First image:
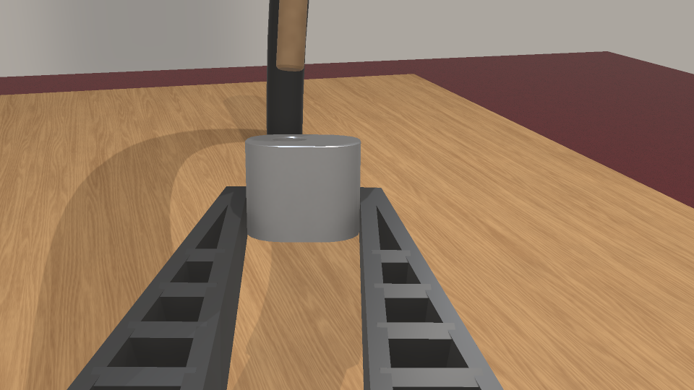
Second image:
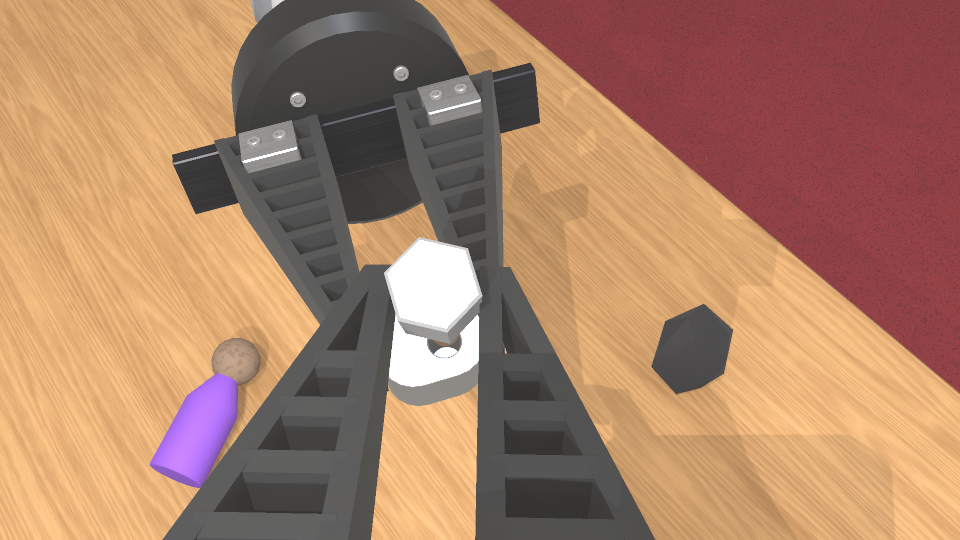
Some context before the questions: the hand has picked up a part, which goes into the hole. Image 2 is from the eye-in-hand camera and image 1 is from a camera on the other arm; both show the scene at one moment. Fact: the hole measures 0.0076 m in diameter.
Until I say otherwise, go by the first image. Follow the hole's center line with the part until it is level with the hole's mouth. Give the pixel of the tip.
[290, 137]
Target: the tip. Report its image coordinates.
[289, 69]
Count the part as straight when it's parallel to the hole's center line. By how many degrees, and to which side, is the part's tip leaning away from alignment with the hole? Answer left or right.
3 degrees, left
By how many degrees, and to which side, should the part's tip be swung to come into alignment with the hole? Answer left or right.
3 degrees, right
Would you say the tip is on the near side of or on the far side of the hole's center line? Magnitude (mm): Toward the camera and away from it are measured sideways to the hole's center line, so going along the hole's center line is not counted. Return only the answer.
Far side, 2.4 mm
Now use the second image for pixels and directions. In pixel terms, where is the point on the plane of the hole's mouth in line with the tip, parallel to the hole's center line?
[447, 351]
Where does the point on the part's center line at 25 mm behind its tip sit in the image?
[441, 315]
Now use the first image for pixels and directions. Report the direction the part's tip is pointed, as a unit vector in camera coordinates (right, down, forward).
[-0.06, 1.00, 0.05]
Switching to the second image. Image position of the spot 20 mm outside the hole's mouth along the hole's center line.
[441, 314]
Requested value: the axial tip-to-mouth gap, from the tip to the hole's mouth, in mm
14.9 mm
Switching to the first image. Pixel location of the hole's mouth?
[289, 138]
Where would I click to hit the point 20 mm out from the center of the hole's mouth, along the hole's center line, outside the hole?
[288, 45]
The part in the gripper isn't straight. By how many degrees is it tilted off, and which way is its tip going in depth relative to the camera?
10°, tip toward the camera
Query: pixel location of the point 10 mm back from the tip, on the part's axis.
[292, 23]
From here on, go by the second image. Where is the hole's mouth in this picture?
[444, 341]
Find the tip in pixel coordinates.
[445, 332]
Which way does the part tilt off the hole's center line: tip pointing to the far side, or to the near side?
Far side
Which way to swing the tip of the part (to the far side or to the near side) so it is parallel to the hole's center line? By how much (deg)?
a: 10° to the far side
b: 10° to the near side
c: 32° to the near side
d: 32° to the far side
b
